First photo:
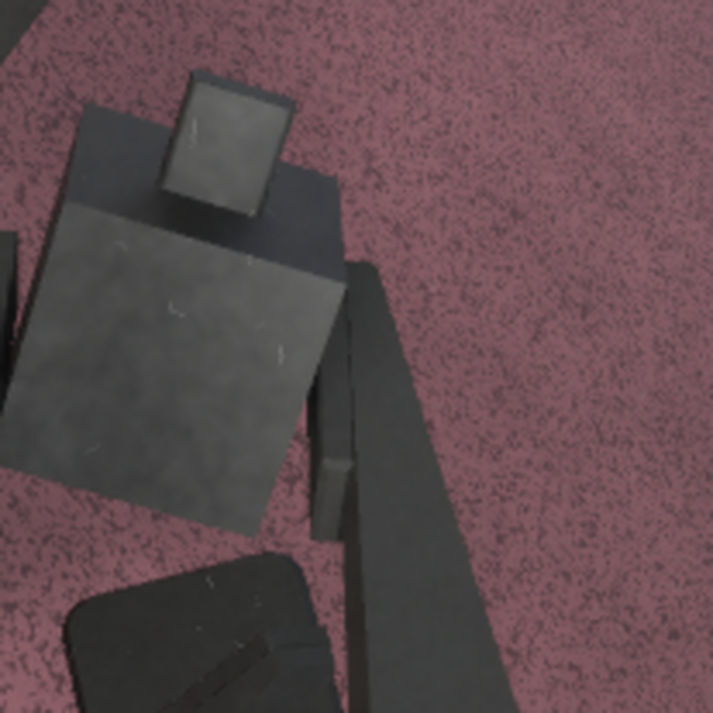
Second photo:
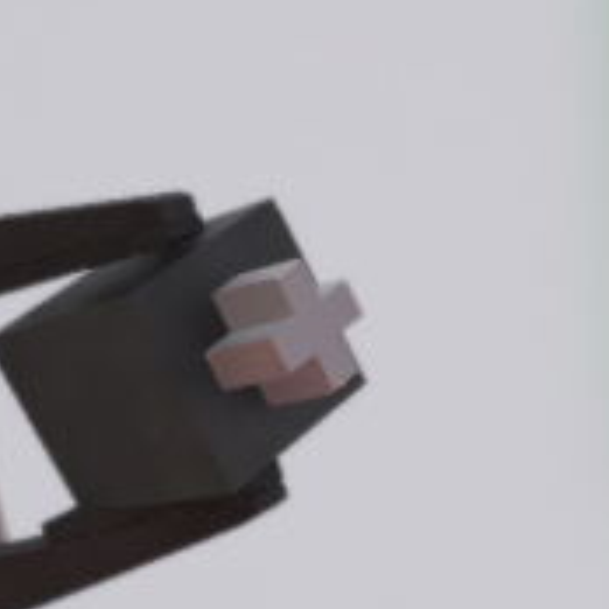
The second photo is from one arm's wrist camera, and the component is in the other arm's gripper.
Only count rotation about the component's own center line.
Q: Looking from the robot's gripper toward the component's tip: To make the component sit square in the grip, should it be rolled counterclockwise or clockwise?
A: counterclockwise
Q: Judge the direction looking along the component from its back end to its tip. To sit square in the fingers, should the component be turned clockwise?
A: no
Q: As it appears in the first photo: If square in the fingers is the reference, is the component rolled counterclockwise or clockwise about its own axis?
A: clockwise
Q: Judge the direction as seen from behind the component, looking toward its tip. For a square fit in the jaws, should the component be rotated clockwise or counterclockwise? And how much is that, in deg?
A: counterclockwise, 12.9 degrees
